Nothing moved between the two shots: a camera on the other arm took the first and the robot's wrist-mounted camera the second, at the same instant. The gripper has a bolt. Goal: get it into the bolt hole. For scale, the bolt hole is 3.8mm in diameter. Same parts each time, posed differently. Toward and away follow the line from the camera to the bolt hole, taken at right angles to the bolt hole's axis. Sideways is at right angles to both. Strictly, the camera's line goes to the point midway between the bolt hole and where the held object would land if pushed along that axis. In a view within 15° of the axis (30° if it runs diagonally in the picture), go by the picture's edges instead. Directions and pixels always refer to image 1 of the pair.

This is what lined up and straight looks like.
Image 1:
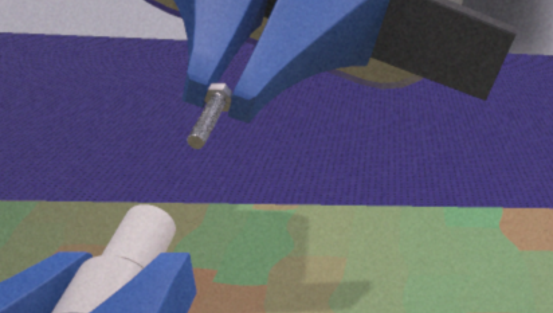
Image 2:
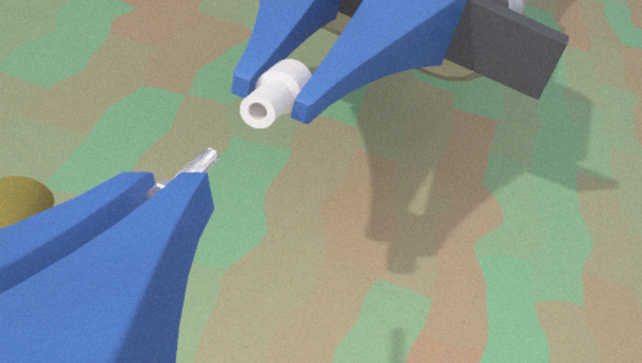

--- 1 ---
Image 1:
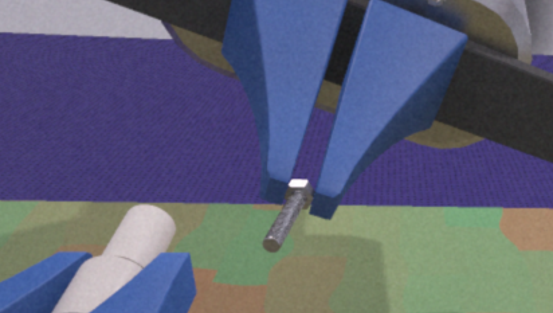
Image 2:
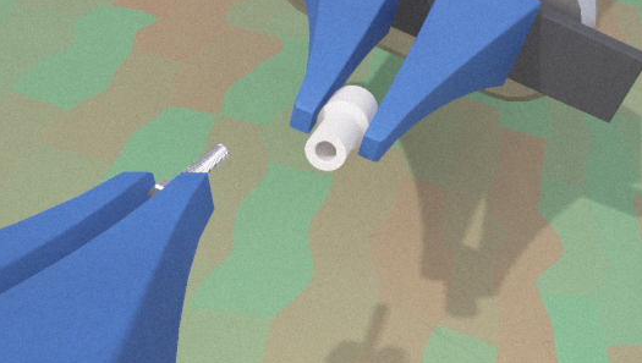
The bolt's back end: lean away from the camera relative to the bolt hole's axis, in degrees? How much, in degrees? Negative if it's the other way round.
2
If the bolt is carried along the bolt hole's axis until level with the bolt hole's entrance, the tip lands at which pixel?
(268, 254)

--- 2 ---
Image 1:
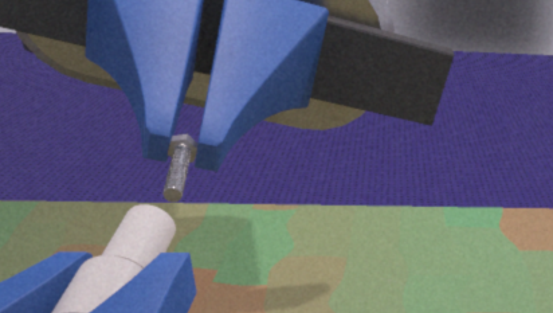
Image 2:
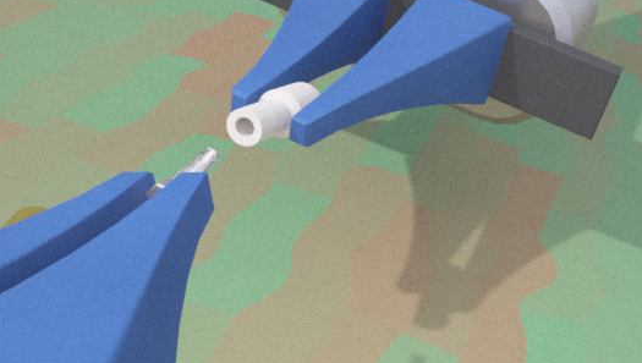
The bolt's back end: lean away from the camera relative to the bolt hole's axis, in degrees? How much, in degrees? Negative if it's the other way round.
9
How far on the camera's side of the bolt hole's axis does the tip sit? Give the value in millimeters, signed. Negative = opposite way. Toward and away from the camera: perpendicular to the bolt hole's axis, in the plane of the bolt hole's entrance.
-2.4
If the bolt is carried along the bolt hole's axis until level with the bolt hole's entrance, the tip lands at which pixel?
(149, 237)

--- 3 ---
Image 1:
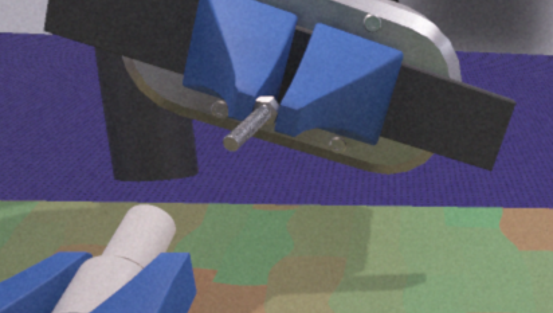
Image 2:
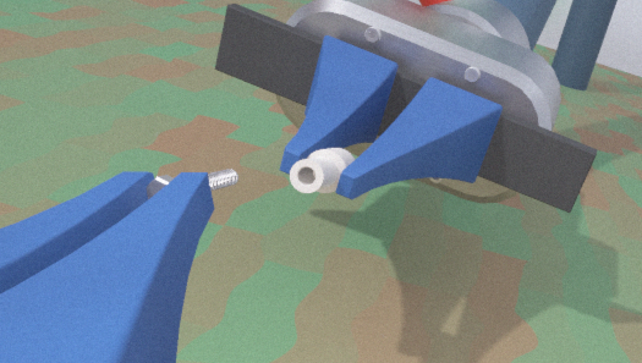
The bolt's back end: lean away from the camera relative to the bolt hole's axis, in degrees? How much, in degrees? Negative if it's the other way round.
1
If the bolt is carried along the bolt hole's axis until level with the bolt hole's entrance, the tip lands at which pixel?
(191, 226)

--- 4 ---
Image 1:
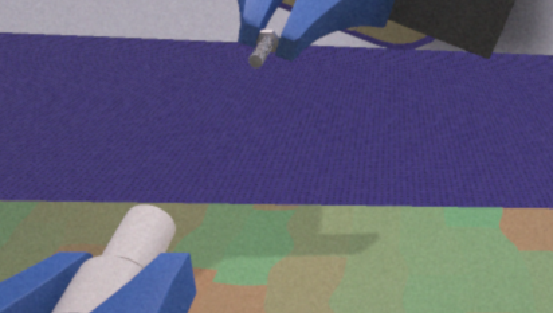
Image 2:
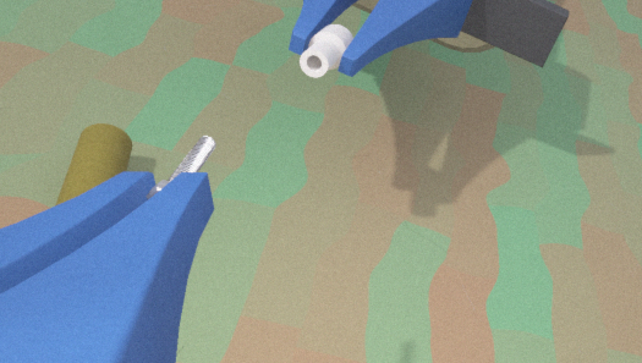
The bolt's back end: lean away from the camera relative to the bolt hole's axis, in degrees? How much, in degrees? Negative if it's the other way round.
9
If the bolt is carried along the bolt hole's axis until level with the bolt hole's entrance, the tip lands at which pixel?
(171, 227)
